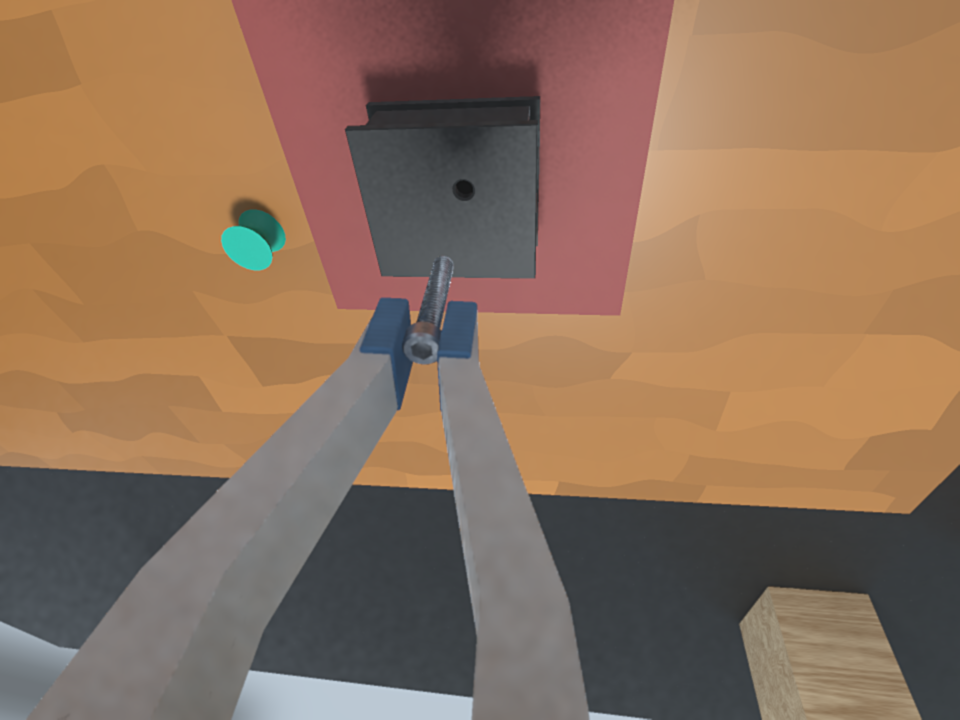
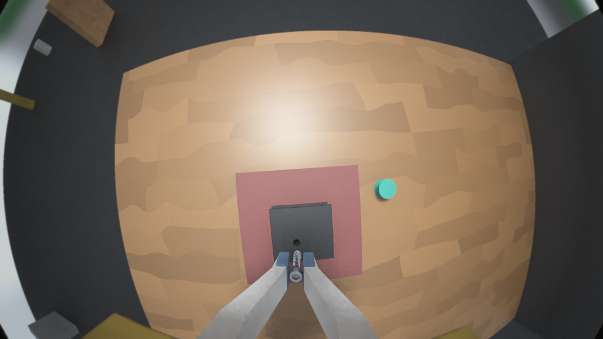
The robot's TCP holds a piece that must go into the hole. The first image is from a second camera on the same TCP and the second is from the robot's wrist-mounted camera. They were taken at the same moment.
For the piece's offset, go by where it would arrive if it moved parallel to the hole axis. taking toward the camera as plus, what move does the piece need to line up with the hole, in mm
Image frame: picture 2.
-2.9 mm
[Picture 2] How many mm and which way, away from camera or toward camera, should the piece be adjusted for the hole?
2.9 mm away from the camera.
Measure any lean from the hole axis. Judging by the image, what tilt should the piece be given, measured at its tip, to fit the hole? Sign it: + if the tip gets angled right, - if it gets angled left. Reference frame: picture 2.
-3°
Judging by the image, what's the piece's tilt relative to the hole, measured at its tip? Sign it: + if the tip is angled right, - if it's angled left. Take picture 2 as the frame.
3°
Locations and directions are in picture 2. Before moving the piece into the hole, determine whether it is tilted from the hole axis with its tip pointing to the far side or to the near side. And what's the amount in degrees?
near side, 4°
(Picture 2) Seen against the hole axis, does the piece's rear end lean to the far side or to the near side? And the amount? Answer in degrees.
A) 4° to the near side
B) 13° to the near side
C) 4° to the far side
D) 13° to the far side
C
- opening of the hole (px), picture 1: x=463, y=190
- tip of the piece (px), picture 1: x=443, y=264
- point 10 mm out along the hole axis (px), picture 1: x=459, y=204
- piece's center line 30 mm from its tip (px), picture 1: x=427, y=328
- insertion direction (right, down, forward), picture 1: [0.12, -0.70, 0.71]
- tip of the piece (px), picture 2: x=297, y=253
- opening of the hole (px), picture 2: x=296, y=242
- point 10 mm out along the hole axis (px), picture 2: x=296, y=245
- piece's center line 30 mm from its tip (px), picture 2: x=296, y=270
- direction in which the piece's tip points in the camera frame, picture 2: [0.01, -0.01, 1.00]
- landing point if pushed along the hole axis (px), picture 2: x=296, y=239
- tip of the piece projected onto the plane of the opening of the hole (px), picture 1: x=464, y=198
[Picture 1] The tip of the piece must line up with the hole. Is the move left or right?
left
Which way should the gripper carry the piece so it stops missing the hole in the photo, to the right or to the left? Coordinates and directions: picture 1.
It should carry it to the left.
